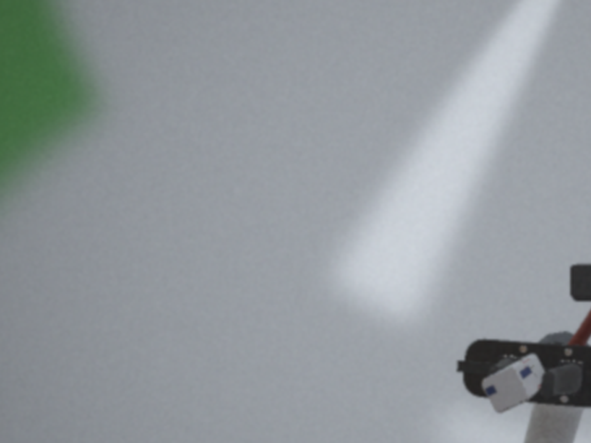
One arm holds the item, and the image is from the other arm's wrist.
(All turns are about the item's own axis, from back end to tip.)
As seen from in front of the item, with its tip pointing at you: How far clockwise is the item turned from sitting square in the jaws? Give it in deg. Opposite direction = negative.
-31.2
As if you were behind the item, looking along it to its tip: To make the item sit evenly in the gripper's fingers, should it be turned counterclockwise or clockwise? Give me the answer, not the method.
Counterclockwise
